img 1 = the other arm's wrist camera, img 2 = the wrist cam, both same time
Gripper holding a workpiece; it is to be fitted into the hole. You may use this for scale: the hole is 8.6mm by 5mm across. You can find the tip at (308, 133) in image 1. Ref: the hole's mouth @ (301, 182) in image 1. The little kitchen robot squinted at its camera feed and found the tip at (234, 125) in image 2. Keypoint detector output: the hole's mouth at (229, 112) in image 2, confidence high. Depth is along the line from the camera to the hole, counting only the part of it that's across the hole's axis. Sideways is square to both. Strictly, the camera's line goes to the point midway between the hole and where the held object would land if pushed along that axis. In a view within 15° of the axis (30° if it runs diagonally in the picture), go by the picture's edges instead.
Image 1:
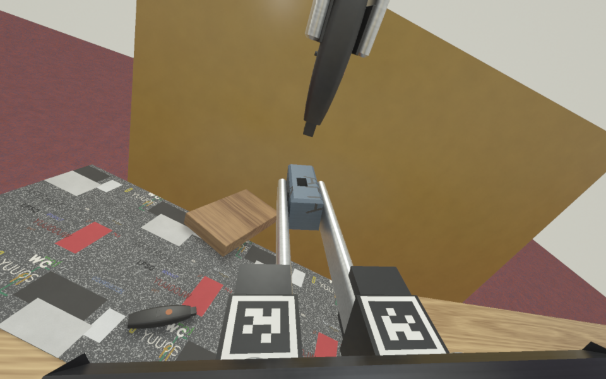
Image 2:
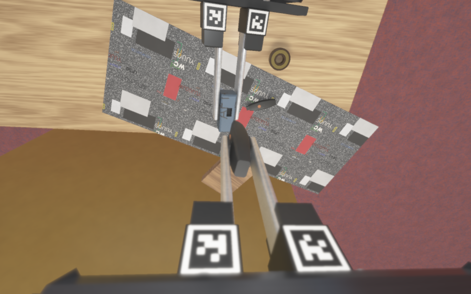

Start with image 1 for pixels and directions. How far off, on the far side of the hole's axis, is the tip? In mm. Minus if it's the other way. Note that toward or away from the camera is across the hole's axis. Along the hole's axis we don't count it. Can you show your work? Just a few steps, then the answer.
Image 1: tip at (308, 133), hole at (301, 182)
Image 2: tip at (234, 125), hole at (229, 112)
Let g be the gap along the axis, d the offset away from image 1's camera, and s the offset to the right in image 1
s ≈ 0.0 mm
In image 1 it looks 22.0 mm out along the axis: 0.89 g + 0.46 d = 22.0
In image 2 it looks -0.9 mm across the axis (right is positive): -0.62 d - 0.78 s = -0.9
Solving: g = 24.0 mm, d = 1.5 mm
=> +1.5
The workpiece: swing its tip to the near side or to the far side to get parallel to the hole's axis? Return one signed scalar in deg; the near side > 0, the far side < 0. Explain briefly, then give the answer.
If it were straight, the workpiece would be seen about 73° from end-on
It's seen about 72° from end-on
Its tail end leans 73 - 72 = 1° to the near side, so its tip points to the far side
=> +1
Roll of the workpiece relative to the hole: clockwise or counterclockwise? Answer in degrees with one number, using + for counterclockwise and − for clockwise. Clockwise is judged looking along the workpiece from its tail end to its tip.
-8
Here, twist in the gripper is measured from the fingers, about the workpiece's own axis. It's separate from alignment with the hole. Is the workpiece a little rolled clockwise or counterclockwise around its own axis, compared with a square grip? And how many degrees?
Clockwise, 8°
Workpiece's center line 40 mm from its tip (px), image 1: (340, 31)
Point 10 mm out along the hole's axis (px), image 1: (304, 163)
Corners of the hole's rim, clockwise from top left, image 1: (296, 177), (306, 178), (307, 186), (297, 186)
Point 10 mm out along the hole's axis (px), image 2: (231, 116)
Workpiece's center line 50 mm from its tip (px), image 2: (239, 156)
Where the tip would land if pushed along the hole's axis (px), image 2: (228, 113)
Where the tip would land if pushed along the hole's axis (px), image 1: (302, 180)
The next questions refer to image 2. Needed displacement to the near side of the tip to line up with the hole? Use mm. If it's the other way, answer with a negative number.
+1.2
